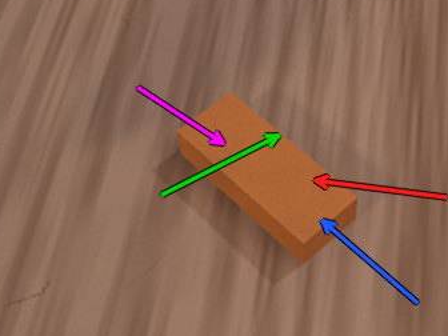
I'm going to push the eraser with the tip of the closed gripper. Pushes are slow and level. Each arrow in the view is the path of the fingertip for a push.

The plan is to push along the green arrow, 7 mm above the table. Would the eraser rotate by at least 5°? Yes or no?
Yes
